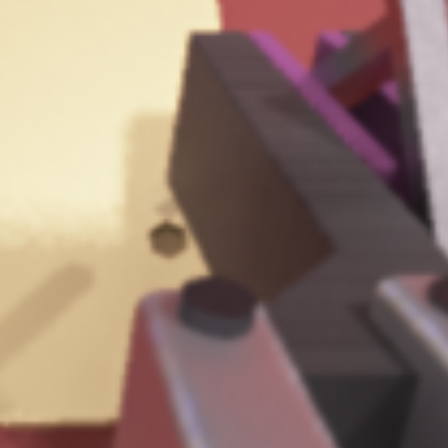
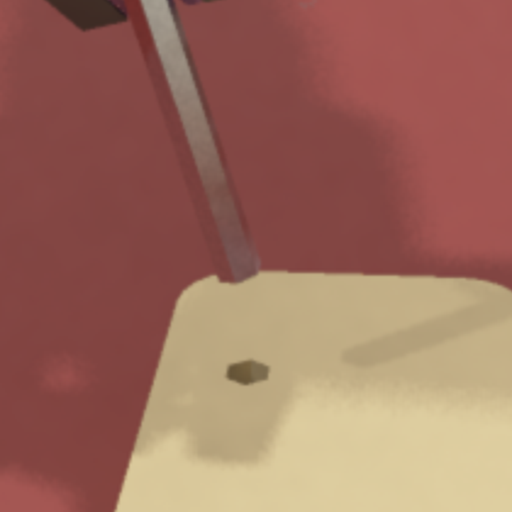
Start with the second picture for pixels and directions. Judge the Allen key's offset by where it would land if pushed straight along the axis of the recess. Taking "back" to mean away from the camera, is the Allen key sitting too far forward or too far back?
too far forward

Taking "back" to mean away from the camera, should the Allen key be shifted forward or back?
back

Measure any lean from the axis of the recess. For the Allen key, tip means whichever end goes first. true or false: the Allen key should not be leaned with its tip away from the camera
false

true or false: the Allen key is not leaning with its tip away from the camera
true

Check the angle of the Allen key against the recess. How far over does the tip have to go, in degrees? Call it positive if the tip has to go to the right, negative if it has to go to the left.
-15°

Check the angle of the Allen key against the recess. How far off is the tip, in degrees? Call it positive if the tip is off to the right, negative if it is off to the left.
+15°

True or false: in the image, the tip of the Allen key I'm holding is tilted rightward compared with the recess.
True
